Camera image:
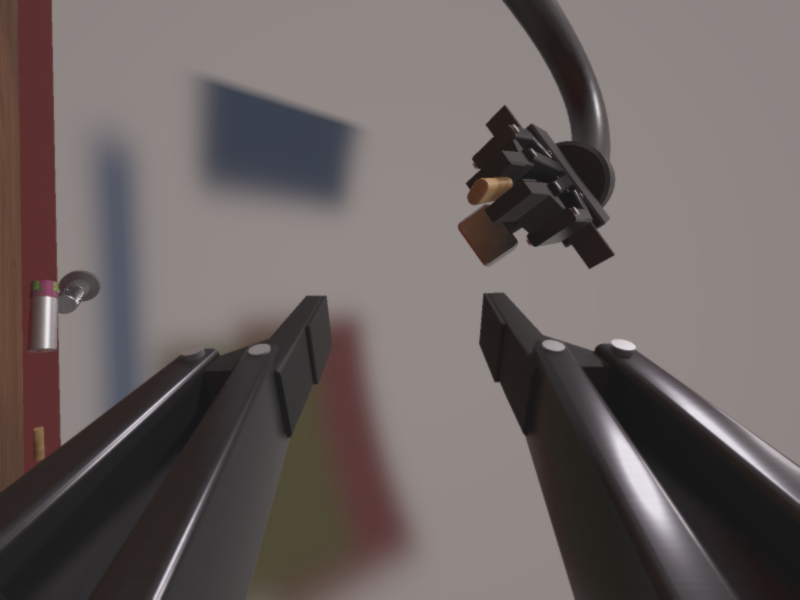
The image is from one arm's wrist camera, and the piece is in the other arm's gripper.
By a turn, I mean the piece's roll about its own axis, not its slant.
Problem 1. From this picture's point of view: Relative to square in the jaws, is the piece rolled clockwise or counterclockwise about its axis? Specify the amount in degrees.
17° counterclockwise
